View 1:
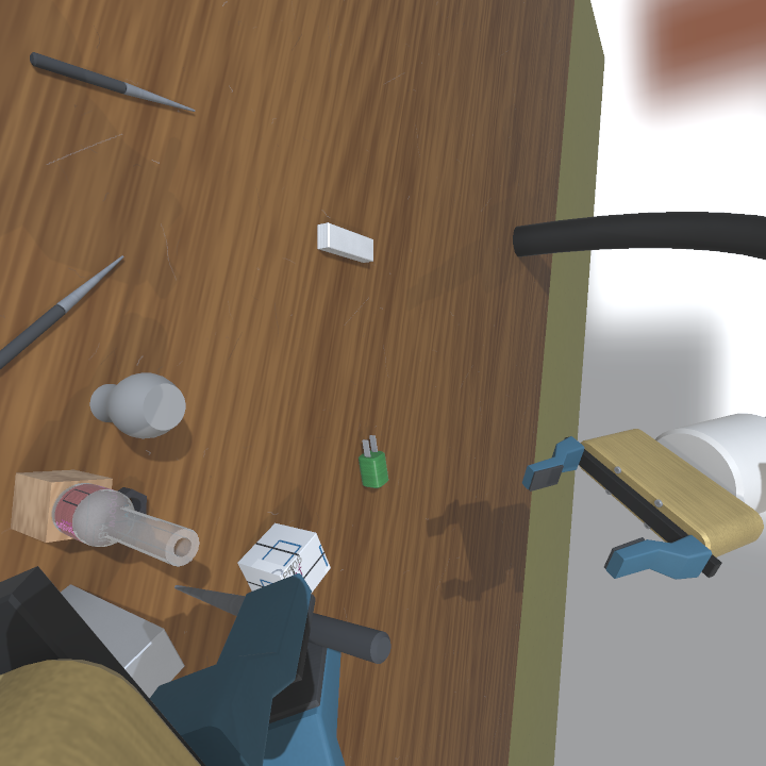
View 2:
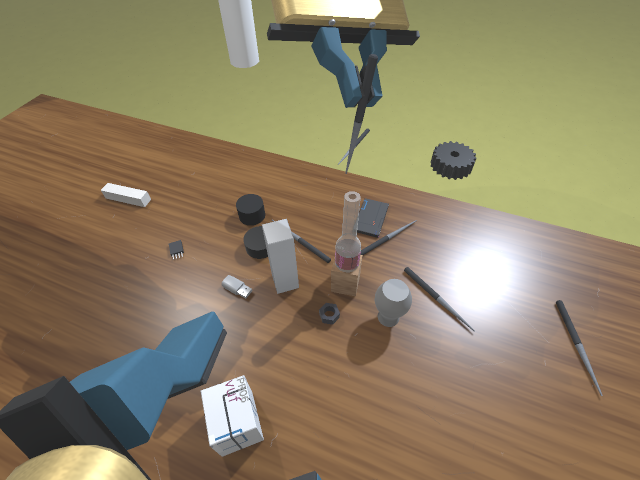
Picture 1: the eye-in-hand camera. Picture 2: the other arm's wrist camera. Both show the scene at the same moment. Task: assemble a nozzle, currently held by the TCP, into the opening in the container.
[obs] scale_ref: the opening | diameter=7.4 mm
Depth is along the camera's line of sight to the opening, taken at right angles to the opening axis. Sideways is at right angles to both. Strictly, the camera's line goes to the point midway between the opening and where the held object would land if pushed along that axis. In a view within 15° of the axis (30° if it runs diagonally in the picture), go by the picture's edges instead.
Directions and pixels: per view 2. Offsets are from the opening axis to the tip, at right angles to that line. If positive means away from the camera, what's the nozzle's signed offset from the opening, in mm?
+12.0 mm
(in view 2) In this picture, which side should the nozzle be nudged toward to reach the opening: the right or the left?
It should be nudged toward the right.
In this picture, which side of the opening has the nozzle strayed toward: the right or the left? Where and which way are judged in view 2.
It has strayed toward the left.
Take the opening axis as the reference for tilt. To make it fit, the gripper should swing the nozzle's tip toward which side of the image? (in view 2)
Right
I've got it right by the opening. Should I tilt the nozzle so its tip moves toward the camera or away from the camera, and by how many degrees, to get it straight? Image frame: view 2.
Tip away from the camera, 4°
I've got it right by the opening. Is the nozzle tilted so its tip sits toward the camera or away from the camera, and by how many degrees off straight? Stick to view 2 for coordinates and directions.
Tip toward the camera, 4°
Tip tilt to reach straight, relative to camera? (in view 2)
4° away from the camera.
